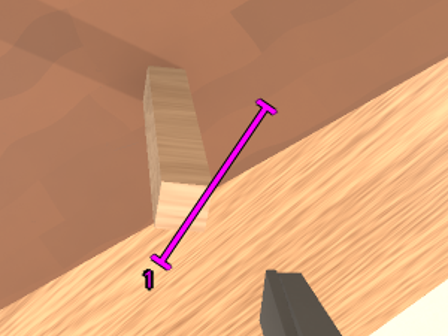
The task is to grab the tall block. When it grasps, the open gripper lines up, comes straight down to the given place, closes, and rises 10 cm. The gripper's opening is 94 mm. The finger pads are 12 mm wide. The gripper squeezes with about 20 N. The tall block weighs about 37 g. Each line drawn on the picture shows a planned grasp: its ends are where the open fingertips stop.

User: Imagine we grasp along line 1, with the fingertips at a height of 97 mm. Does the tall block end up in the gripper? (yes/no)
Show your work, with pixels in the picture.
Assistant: Open fingertips: [160, 262] and [266, 106]
Way in: clear.
The fingers overlap it by 30 mm from their tips.
They only catch its edge, so the first finger pushes it aside.
Answer: no
